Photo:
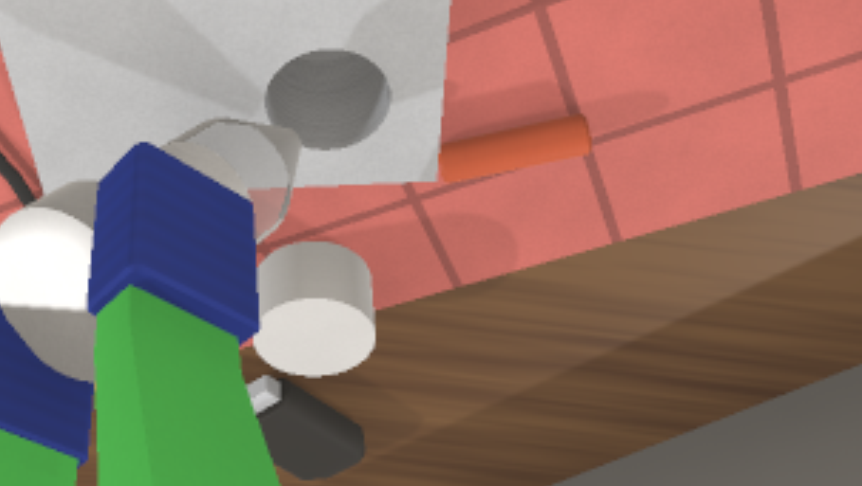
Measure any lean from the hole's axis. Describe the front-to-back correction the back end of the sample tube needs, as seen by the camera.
Leaning away from the camera

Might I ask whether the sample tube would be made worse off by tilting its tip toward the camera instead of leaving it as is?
No

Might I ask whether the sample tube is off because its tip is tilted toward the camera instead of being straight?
No

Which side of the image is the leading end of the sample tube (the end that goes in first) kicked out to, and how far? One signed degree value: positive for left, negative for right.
-27.5°

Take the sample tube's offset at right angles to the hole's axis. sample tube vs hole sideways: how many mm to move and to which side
7 mm, right

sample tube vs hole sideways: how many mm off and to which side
7 mm, left

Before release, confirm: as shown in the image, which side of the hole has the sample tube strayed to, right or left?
Left

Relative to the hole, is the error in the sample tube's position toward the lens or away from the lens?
Away from the lens
